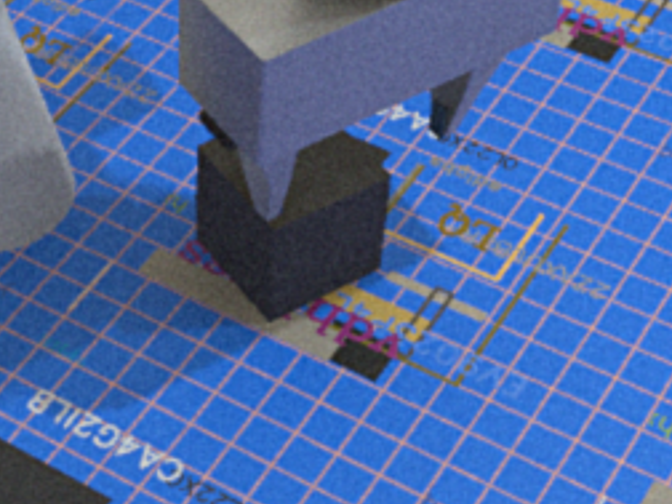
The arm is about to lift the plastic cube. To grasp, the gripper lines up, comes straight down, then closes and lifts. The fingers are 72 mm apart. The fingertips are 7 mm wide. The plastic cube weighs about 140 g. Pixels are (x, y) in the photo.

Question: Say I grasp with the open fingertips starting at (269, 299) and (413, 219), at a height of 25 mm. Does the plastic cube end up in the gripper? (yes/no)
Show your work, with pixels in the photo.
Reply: Way in: clear.
The fingers overlap it by 29 mm from their tips.
Width at the pads: 50 mm
Once gripped, the pads press on it about 15° from head-on.
Weight: about 140 g
Center of mass: (290, 208), 37 mm horizontally from the middle of where it's gripped
The pads can hold that.
Answer: yes
